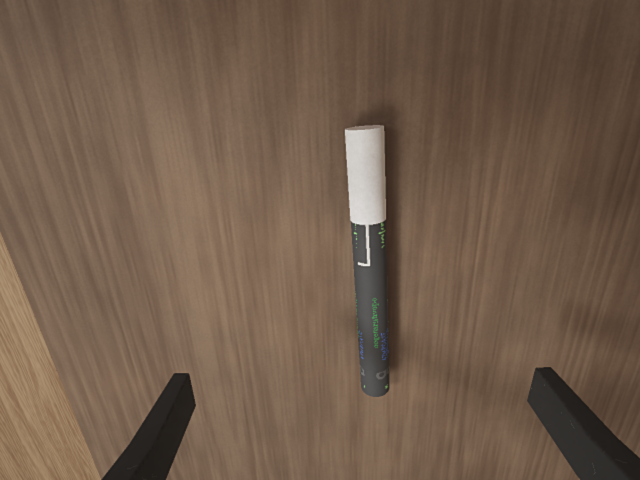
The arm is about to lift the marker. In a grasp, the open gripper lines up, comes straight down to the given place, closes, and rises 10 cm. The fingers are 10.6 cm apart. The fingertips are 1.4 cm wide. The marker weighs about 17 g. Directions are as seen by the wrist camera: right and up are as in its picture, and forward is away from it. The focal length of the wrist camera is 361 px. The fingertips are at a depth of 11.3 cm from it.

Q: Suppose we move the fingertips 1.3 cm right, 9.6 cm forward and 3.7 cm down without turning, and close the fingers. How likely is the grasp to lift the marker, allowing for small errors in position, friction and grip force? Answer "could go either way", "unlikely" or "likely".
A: likely

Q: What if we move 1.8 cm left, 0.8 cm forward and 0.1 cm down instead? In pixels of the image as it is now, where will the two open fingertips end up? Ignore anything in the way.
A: (146, 382) and (461, 377)

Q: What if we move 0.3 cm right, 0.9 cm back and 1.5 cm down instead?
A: (191, 453) and (558, 449)

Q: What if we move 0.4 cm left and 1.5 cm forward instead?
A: (196, 372) and (494, 367)

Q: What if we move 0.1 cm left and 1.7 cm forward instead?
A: (207, 370) and (501, 366)

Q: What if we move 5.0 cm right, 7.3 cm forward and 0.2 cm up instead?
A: (338, 327) and (545, 323)

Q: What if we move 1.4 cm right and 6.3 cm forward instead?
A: (267, 336) and (484, 332)

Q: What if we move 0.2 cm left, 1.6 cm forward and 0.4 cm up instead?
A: (203, 361) and (499, 356)
